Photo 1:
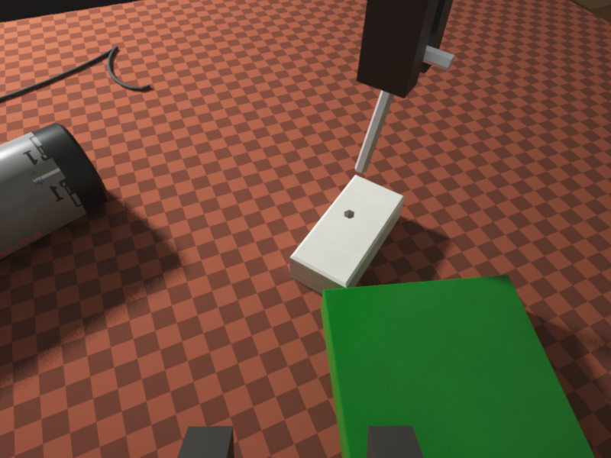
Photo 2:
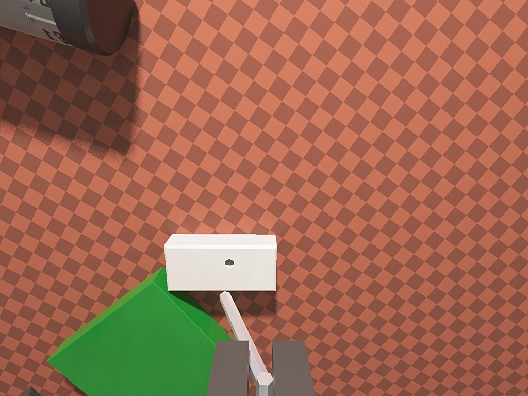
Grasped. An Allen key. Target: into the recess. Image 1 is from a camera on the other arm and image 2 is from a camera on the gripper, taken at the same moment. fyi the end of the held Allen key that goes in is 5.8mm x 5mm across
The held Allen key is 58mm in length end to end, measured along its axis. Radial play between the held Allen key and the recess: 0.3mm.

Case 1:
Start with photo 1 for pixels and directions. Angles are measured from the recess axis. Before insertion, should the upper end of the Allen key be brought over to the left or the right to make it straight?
left
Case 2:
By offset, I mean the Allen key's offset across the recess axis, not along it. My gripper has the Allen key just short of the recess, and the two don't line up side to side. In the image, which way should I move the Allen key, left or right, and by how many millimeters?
Left, 1.6 mm
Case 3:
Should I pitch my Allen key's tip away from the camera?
Yes.
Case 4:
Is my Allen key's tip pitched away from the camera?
No.
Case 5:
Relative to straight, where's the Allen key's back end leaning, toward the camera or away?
It's leaning away from the camera.
